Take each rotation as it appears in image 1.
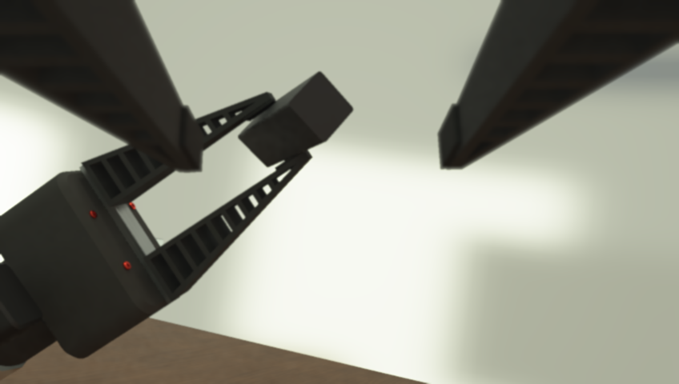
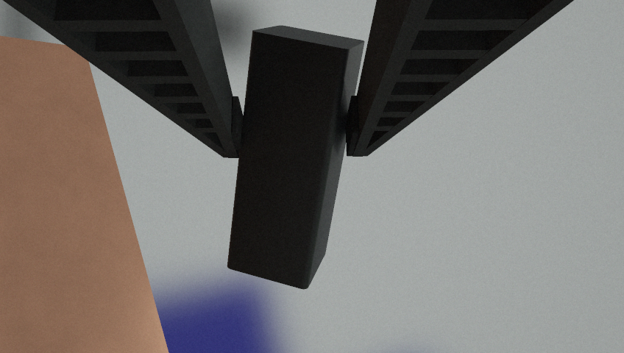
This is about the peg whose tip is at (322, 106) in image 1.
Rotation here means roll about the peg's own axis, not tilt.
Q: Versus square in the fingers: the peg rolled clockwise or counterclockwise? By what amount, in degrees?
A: counterclockwise, 17 deg

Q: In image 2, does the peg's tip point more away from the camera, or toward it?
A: away

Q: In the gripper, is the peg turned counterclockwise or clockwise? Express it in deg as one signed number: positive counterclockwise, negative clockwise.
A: +17
